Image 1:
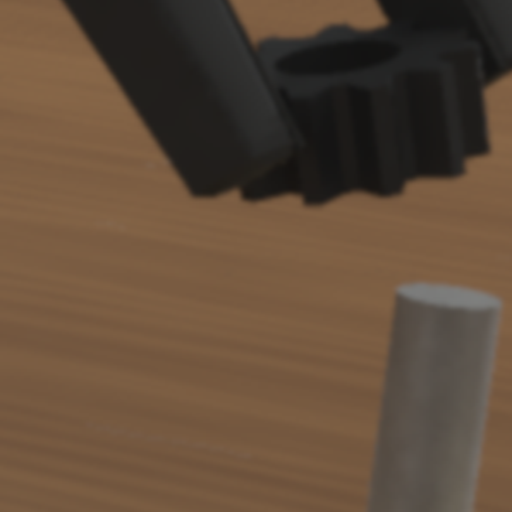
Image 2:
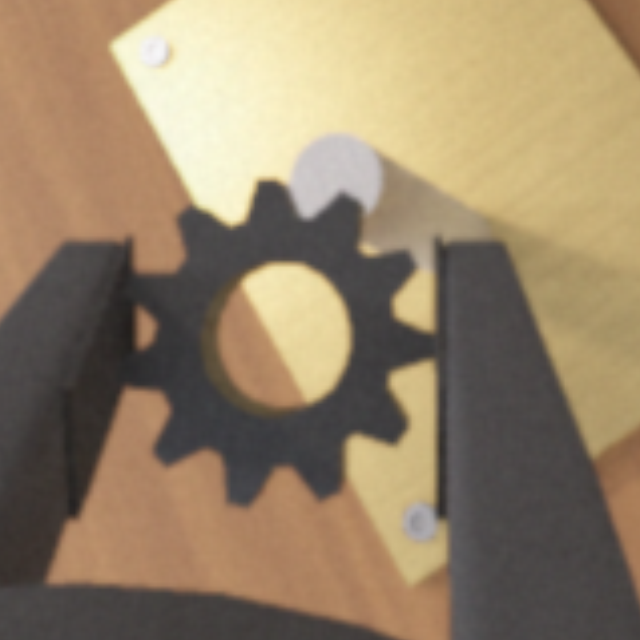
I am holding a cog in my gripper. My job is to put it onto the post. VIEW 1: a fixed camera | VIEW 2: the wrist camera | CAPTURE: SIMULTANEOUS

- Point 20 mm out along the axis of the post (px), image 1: [477, 95]
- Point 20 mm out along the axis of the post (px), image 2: [265, 145]
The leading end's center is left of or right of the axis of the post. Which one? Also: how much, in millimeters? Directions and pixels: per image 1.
Left, 11 mm
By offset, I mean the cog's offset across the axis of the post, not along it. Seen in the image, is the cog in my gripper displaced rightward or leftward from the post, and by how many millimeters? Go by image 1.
Leftward, 11 mm
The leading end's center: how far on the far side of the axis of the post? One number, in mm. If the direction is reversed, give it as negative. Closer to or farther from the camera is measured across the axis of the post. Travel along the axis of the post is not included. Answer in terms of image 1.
11
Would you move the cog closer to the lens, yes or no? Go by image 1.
Yes
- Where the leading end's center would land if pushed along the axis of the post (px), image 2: [321, 341]
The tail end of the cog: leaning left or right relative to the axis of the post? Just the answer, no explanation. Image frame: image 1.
Left
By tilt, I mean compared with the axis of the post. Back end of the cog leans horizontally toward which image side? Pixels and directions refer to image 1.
Left
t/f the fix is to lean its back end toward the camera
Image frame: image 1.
false
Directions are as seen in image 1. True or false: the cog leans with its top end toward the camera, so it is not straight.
True
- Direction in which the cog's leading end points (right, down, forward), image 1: [0.19, 0.95, 0.26]
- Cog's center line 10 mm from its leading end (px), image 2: [276, 338]
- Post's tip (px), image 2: [334, 180]
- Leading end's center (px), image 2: [286, 334]
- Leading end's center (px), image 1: [351, 163]
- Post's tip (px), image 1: [449, 296]
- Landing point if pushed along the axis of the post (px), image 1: [338, 259]
